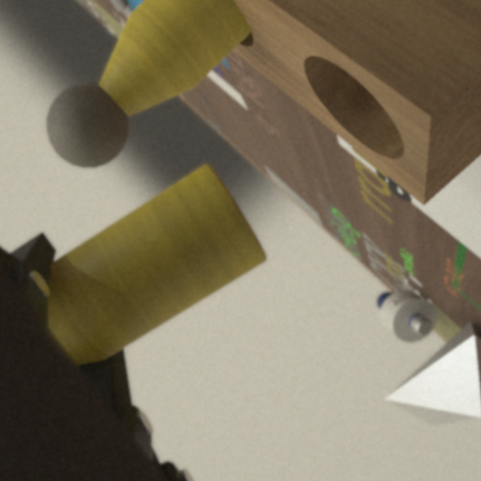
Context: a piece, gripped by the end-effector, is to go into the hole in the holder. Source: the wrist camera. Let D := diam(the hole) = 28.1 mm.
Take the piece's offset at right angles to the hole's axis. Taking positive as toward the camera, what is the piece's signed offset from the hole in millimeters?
+6.0 mm
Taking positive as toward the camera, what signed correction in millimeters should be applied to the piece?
-6.0 mm
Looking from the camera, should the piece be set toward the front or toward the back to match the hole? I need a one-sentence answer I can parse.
It should be set toward the back.
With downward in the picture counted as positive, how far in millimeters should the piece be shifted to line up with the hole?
+0.6 mm
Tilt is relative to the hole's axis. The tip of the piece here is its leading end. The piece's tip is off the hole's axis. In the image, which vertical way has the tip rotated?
Down
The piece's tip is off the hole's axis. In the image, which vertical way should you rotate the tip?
Up
